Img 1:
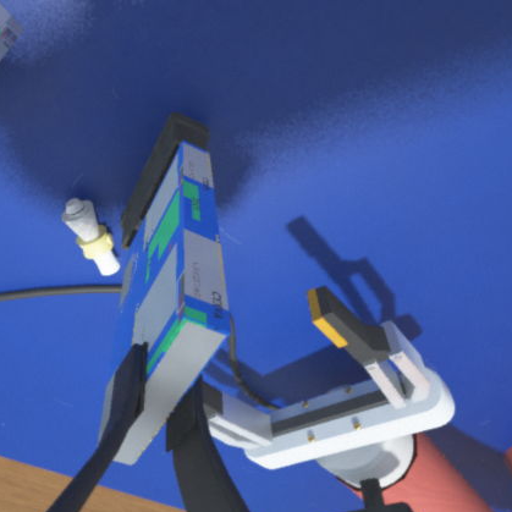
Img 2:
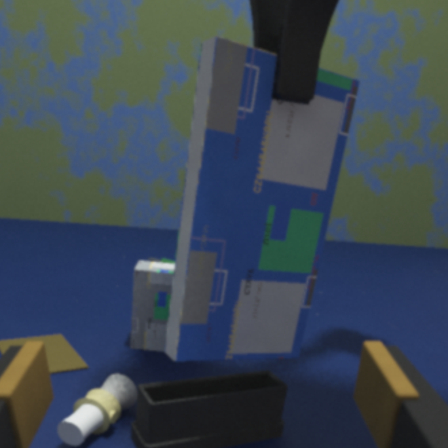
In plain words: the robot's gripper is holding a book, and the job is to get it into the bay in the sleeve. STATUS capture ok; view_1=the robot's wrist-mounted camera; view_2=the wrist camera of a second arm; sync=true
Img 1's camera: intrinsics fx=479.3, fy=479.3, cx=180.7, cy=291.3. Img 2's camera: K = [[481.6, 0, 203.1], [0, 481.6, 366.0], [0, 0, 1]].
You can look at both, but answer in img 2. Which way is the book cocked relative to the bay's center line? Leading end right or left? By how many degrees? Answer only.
1° left

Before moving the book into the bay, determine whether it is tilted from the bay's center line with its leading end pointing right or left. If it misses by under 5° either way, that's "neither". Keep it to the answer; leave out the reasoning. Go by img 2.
neither

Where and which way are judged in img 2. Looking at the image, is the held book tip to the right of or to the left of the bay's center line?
right

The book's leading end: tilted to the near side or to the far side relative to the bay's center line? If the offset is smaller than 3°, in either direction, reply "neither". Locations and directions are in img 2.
near side

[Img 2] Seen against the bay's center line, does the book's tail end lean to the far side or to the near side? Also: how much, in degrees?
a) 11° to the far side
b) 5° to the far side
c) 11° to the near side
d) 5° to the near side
b

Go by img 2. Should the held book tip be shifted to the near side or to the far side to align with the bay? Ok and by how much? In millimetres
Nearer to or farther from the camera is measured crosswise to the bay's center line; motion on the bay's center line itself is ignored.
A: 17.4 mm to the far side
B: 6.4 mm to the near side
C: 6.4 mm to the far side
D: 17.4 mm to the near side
B

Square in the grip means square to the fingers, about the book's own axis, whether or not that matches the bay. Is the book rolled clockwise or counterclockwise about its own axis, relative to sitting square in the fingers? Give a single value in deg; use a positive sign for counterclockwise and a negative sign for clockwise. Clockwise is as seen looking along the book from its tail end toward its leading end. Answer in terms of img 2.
0
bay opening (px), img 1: (161, 204)
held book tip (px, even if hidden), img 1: (165, 205)
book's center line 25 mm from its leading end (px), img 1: (164, 230)
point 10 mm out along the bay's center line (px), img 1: (161, 215)
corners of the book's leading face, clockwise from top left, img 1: (183, 140), (208, 152), (150, 259), (128, 251)
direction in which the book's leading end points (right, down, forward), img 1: [0.00, -0.61, 0.79]
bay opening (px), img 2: (215, 385)
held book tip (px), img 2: (234, 355)
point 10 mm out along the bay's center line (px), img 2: (218, 367)
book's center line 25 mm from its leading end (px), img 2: (242, 304)
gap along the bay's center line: 14.4 mm
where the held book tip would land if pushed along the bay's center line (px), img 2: (230, 381)
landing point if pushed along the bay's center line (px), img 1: (165, 190)
